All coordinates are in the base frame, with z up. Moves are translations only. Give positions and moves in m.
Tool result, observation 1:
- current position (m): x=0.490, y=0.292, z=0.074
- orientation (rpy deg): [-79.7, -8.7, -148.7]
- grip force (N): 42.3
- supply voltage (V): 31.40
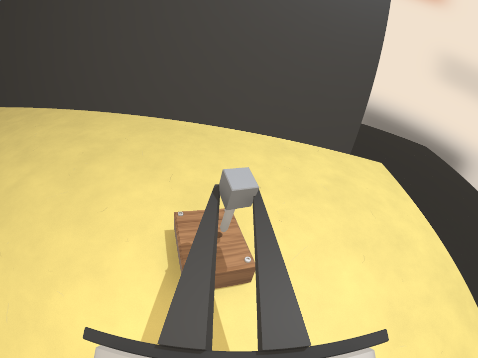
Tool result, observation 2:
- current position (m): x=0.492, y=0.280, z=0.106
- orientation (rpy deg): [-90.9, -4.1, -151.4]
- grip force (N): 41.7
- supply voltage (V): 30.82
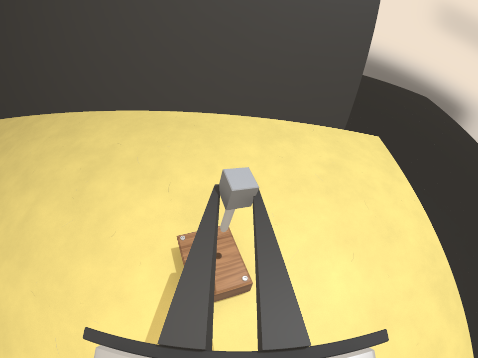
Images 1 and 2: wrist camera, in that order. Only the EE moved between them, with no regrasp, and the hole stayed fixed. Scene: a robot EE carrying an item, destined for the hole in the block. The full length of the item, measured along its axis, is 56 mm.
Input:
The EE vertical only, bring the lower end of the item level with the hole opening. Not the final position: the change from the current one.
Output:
x=0.000, y=0.000, z=-0.042
